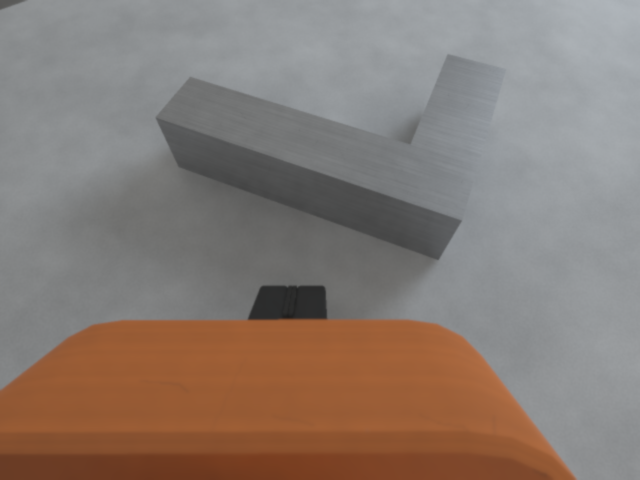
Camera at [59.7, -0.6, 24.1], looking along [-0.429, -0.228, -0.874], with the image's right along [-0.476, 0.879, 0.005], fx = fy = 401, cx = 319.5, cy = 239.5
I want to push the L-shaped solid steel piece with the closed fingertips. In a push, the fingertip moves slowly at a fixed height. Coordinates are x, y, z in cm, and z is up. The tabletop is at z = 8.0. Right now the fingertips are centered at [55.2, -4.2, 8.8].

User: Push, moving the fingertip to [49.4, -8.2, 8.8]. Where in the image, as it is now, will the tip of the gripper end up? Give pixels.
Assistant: [281, 166]

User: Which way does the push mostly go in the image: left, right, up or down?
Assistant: up

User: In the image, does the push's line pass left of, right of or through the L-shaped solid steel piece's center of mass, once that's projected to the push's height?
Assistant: Left of it

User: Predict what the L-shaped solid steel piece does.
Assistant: It slides, and turns clockwise by about 20° (seen from above).

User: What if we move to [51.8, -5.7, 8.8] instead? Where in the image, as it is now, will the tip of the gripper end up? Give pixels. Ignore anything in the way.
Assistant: [301, 223]
